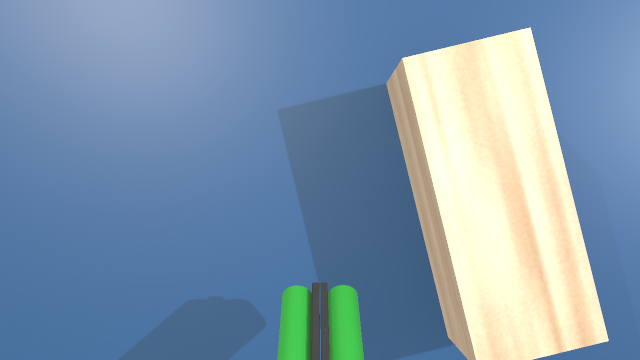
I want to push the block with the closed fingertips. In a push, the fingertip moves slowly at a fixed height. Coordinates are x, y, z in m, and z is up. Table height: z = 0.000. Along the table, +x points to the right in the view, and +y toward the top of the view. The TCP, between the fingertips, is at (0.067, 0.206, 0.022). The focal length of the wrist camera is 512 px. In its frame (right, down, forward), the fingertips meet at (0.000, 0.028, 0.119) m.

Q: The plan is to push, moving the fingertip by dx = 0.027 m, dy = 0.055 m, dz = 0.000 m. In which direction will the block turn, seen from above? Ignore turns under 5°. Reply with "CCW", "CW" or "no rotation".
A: CW
